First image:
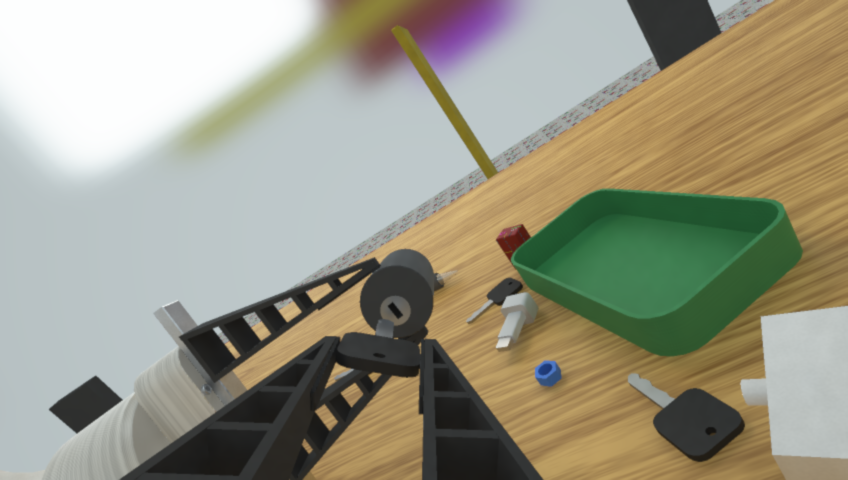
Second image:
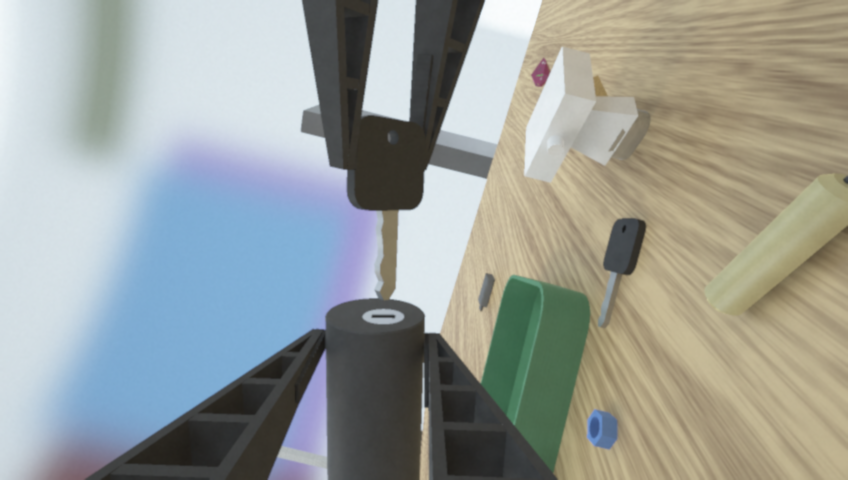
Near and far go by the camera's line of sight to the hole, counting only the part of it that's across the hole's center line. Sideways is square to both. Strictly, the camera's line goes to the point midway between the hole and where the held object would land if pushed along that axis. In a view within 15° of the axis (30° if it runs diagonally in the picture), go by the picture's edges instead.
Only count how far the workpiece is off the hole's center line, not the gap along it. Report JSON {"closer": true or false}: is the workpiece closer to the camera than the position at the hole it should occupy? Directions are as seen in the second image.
{"closer": true}
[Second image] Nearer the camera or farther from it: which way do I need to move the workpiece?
Farther from it.
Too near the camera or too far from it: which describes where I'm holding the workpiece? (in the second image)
Too near the camera.
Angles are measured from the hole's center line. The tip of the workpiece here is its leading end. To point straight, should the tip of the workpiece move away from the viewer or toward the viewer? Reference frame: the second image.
away
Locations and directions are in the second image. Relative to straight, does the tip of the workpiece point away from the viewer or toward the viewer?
toward
